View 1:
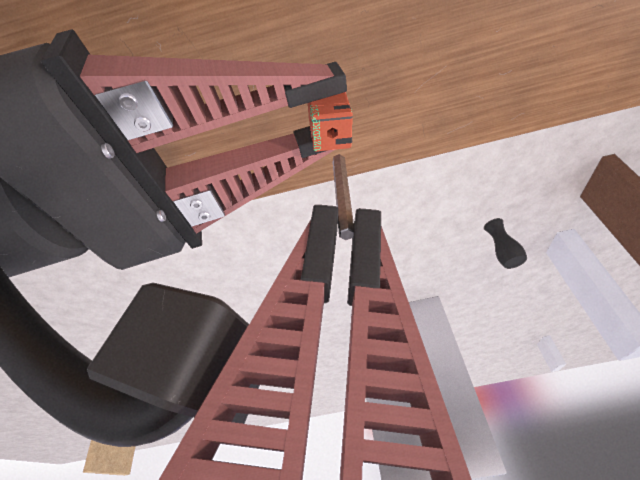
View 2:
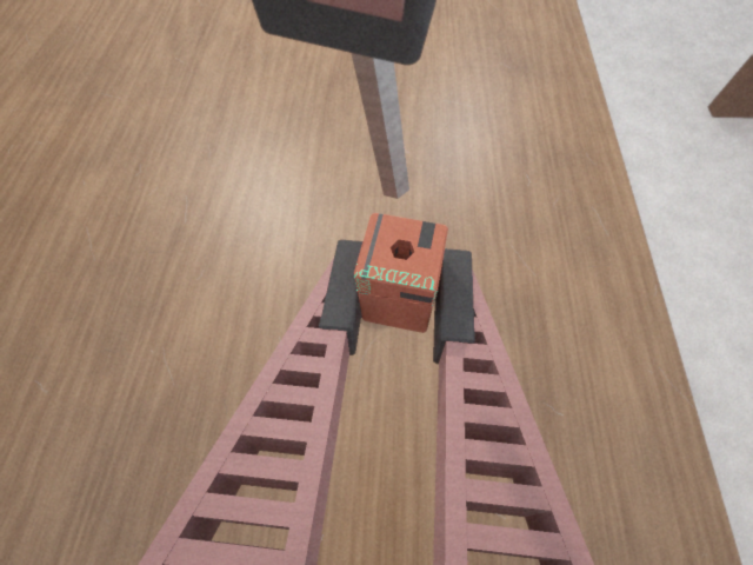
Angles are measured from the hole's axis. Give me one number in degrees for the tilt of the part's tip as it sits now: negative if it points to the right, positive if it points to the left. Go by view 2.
-7°
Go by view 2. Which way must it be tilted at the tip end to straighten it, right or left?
left
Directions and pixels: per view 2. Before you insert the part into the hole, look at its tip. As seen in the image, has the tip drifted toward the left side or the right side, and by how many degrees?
The right side, 7 degrees
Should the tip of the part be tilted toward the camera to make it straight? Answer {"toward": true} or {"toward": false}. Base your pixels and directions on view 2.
{"toward": true}
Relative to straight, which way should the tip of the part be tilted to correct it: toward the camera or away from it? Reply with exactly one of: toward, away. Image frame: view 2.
toward
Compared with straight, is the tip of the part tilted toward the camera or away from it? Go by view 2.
The tip is tilted 4° away from the camera.
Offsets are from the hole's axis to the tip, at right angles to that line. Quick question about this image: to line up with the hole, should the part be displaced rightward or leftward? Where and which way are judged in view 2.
It should be displaced rightward.
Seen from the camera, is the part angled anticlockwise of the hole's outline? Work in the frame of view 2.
No
